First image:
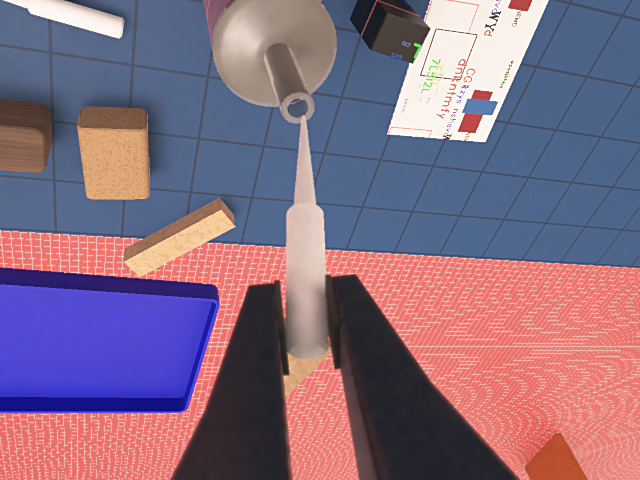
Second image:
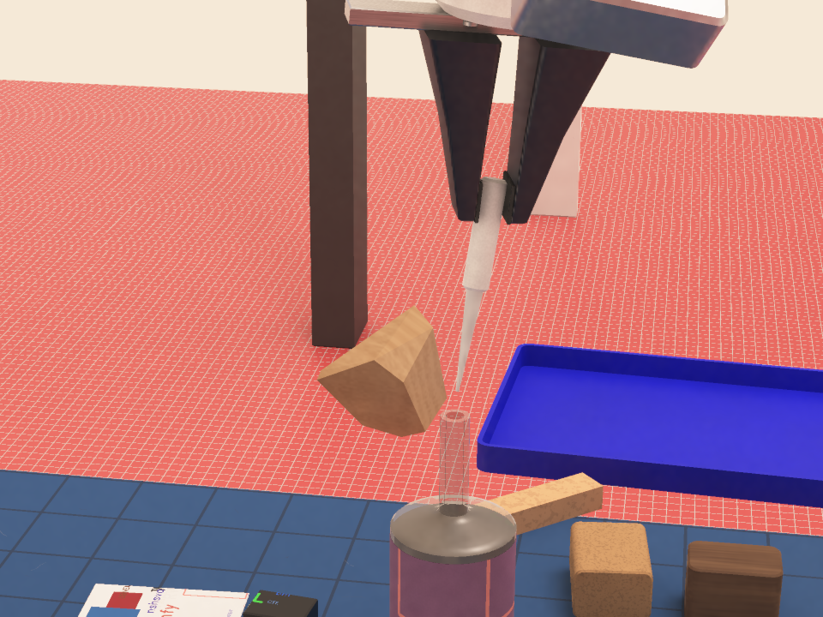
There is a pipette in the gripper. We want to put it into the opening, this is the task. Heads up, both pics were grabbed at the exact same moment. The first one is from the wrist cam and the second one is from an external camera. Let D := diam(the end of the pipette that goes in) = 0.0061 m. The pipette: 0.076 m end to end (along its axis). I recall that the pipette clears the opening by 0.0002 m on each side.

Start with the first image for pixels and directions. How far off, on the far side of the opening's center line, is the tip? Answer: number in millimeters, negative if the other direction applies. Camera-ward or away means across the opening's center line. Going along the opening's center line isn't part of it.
-2.8
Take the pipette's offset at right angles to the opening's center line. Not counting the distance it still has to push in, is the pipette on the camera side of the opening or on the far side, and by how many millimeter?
On the camera side, 2.8 mm.
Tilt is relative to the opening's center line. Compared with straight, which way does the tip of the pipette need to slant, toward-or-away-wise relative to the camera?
Away from the camera
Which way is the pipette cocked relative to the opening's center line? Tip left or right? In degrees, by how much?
Right, 13°
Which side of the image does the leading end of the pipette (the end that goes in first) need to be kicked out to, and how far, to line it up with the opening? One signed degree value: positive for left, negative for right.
13°
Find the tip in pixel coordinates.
(303, 117)
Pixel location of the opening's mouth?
(297, 108)
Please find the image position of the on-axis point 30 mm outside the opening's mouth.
(317, 161)
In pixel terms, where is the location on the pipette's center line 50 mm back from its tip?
(305, 253)
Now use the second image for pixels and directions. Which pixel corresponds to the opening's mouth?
(455, 415)
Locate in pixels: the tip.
(457, 391)
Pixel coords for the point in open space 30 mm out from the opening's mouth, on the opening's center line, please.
(456, 337)
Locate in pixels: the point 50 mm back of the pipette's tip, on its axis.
(481, 252)
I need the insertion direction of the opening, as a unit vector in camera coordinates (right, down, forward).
[-0.01, 0.93, 0.37]
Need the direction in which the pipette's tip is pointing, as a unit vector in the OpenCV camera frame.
[-0.16, 0.97, 0.17]
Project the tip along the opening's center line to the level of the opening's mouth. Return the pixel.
(456, 418)
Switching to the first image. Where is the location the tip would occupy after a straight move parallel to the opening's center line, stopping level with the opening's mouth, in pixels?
(297, 100)
